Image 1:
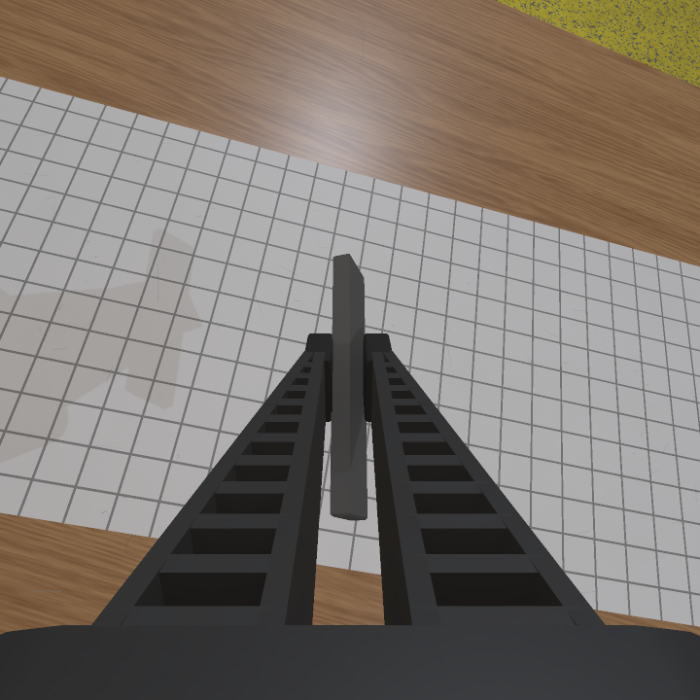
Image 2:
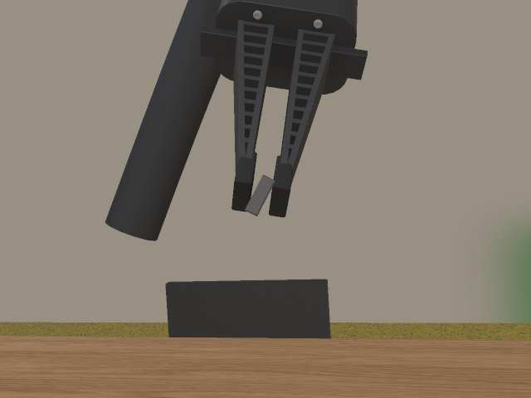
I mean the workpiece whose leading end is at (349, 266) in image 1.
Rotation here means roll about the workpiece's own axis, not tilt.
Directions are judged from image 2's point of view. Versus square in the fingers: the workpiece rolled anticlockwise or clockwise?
clockwise
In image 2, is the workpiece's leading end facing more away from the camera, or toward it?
toward
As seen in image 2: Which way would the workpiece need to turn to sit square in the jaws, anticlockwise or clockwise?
anticlockwise
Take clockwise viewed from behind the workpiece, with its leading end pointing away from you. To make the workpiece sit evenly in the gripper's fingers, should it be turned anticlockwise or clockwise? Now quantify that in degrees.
19° clockwise
